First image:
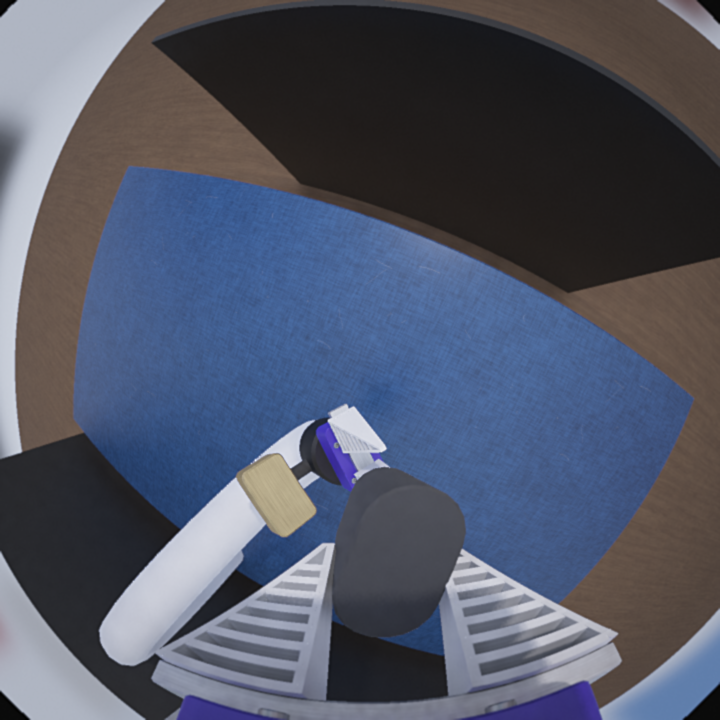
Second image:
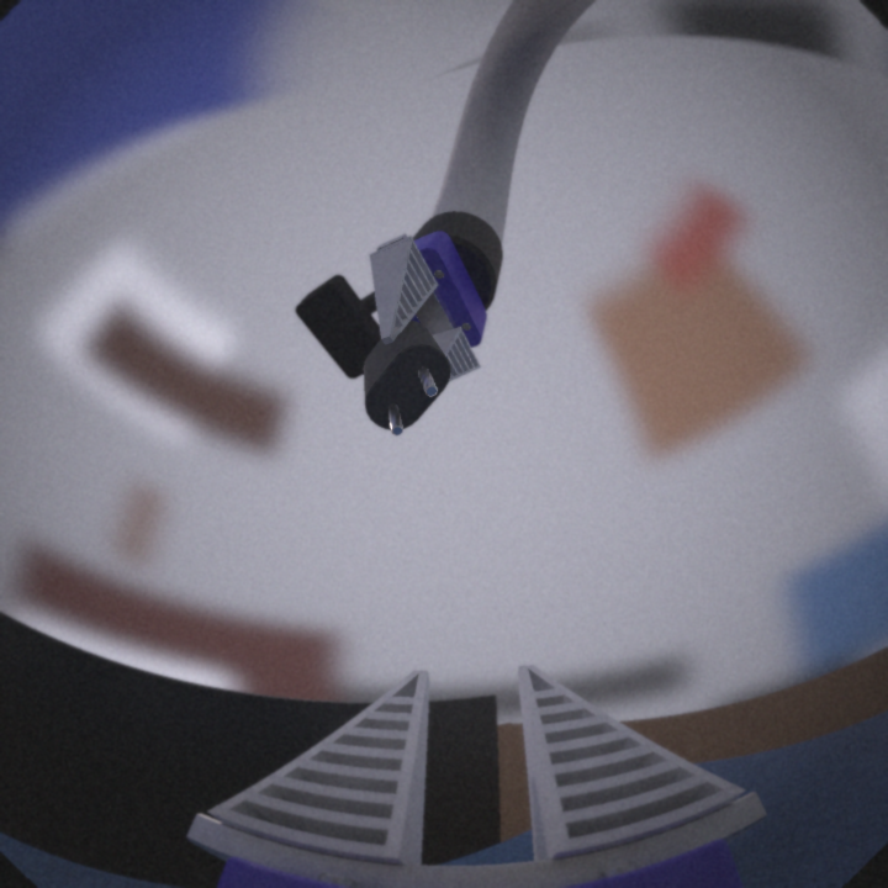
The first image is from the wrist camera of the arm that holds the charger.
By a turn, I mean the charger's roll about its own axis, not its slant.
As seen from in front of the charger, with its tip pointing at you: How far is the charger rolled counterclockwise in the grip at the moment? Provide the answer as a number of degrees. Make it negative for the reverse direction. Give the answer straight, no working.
21
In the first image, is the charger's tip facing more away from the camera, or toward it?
Away
